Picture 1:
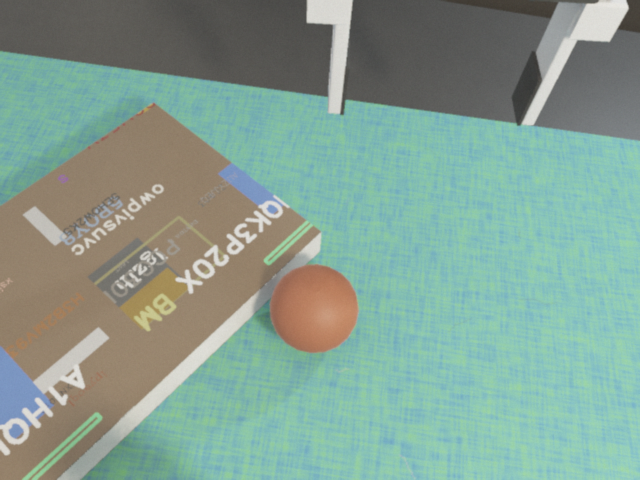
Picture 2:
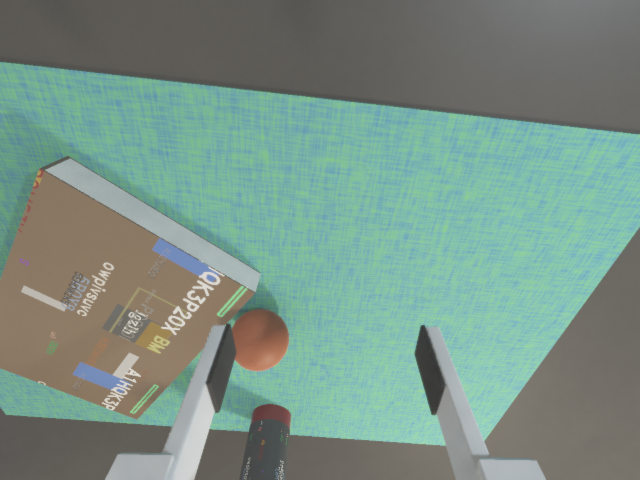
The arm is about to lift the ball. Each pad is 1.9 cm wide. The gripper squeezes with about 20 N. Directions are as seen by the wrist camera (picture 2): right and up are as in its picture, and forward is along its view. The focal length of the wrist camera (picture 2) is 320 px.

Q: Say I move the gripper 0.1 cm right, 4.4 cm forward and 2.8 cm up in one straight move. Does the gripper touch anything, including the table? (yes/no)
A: no

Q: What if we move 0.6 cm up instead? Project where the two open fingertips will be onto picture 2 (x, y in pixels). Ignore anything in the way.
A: [233, 324] and [417, 326]

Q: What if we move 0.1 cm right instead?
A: [235, 337] and [418, 339]
